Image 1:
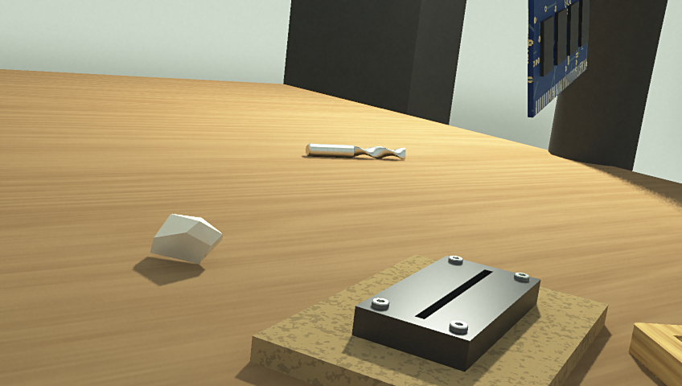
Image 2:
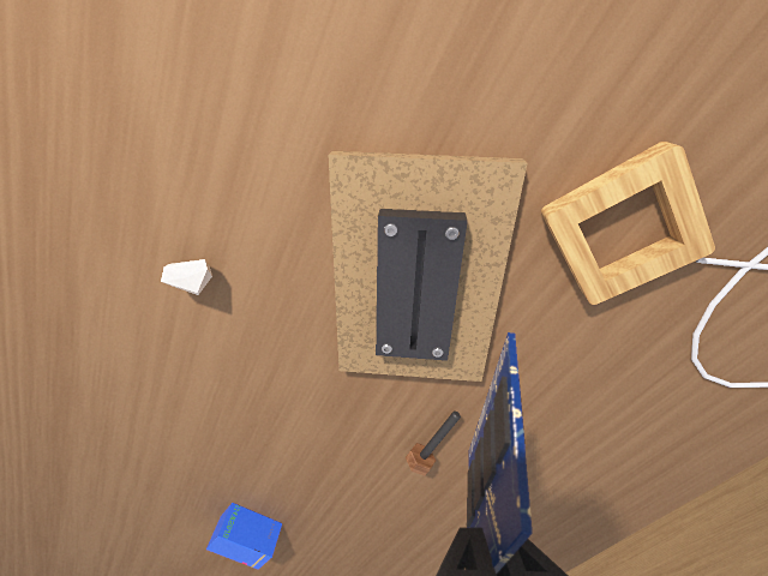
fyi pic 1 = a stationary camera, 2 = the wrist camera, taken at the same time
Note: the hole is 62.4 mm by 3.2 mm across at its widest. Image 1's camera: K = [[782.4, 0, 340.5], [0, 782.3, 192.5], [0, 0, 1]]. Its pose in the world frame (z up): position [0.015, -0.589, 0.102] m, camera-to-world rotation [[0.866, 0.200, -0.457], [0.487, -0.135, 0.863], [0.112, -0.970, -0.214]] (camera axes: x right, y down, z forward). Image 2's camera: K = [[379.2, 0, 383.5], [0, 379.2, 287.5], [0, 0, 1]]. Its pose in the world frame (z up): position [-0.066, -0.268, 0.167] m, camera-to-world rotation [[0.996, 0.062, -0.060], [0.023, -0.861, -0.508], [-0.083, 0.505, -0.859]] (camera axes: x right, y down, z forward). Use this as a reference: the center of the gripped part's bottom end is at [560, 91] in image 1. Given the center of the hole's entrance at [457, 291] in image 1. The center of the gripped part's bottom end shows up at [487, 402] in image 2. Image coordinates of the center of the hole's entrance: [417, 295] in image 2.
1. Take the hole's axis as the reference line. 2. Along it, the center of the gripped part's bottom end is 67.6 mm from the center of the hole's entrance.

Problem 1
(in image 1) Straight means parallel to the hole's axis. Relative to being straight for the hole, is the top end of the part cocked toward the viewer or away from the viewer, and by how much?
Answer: Toward the viewer, 10°

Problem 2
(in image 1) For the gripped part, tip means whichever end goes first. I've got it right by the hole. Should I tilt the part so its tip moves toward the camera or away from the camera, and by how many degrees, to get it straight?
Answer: Tip toward the camera, 10°

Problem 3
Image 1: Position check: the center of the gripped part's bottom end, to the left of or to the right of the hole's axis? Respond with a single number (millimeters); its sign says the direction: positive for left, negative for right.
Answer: -21.1

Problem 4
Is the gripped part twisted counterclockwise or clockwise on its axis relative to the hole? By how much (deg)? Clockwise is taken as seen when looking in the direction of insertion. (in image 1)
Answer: 0°
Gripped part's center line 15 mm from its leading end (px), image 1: [561, 41]
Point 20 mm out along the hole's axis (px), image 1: [466, 232]
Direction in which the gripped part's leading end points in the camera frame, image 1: [0.08, 0.93, 0.35]
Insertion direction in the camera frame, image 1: [-0.11, 0.97, 0.21]
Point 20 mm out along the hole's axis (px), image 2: [416, 321]
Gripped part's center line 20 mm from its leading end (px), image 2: [488, 475]
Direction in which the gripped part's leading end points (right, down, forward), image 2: [0.18, -0.67, 0.72]
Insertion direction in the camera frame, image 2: [0.08, -0.51, 0.86]
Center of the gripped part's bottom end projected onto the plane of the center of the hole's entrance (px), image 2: [463, 283]
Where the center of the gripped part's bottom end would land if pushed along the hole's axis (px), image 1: [524, 301]
